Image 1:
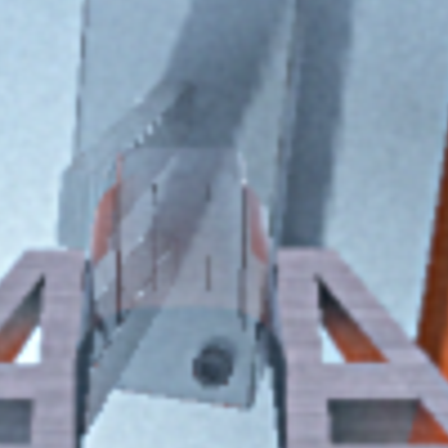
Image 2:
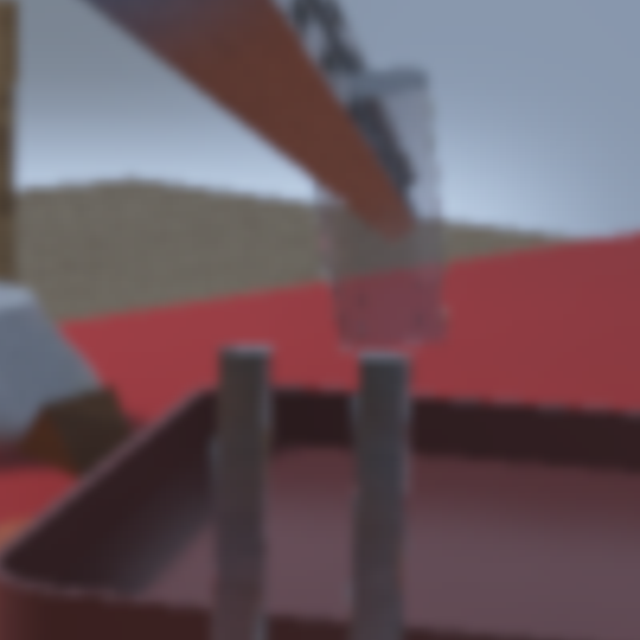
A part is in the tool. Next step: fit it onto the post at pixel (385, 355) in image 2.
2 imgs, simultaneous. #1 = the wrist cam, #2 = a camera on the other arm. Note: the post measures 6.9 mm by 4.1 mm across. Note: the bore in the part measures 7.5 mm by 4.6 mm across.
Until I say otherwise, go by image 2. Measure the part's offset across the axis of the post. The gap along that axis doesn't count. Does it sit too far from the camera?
No.
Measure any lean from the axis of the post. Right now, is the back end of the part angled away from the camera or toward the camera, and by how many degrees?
Toward the camera, 9 degrees
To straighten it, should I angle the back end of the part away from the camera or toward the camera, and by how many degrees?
Away from the camera, 9 degrees
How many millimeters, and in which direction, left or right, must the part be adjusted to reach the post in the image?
0.9 mm, left
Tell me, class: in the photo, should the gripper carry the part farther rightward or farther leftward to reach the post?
It should carry it farther leftward.
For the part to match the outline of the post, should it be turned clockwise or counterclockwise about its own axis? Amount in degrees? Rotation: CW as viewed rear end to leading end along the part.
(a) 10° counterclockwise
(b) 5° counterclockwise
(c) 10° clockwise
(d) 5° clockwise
d
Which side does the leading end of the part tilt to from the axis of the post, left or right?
right
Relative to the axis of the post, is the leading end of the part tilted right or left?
right
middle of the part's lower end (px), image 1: (180, 221)
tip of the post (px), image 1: (80, 211)
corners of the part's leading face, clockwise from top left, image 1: (117, 147), (243, 147), (240, 291), (120, 291)
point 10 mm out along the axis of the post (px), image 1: (53, 240)
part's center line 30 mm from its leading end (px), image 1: (180, 389)
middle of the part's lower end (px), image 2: (393, 333)
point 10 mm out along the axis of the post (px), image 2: (388, 281)
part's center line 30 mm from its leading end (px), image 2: (368, 107)
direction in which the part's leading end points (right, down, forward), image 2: [0.13, 0.95, 0.30]
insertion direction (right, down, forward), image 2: [-0.02, 0.99, 0.15]
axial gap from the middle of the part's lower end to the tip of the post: 4.9 mm
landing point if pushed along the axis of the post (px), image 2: (391, 370)
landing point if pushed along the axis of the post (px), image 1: (189, 207)
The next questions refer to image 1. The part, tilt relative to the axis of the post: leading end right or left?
left
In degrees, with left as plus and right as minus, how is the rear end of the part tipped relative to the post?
-9°
